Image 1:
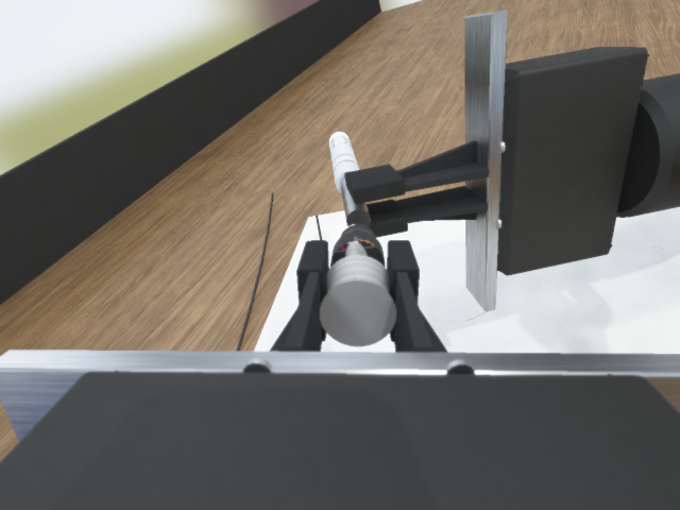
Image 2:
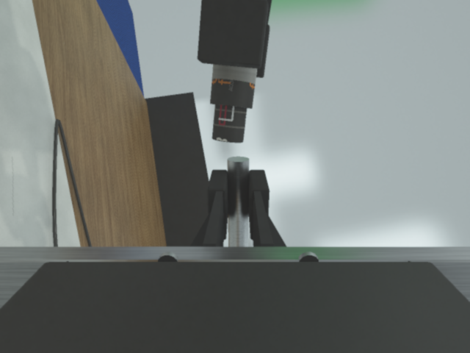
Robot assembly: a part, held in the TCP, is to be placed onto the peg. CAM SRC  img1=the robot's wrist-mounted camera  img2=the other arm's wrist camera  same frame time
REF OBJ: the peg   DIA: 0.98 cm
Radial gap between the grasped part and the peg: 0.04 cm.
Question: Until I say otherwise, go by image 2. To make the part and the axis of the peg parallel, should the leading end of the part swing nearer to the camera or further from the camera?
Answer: Further
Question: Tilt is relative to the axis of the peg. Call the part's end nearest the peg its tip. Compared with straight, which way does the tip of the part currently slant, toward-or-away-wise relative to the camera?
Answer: Toward the camera
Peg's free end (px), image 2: [238, 159]
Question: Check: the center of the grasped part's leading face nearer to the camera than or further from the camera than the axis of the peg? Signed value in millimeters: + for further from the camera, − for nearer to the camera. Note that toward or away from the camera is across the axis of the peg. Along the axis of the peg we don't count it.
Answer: 1.8
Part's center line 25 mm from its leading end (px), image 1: [357, 267]
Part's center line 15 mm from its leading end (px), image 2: [231, 105]
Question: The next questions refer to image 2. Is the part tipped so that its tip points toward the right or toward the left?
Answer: Its tip points toward the left.
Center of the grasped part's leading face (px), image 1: [357, 240]
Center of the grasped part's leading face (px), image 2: [227, 140]
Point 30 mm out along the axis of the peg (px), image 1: [367, 256]
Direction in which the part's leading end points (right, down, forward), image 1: [0.03, -0.39, 0.92]
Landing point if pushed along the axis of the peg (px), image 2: [227, 158]
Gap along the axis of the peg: 7.9 mm
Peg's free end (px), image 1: [358, 220]
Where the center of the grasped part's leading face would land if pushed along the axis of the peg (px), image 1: [355, 232]
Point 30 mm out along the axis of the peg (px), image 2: [238, 87]
